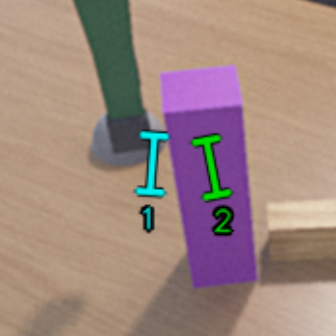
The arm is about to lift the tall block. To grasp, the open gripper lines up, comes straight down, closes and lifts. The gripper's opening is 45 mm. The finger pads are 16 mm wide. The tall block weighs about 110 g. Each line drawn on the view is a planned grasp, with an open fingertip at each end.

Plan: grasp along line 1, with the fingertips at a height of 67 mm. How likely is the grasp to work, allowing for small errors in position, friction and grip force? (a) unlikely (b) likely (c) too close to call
a
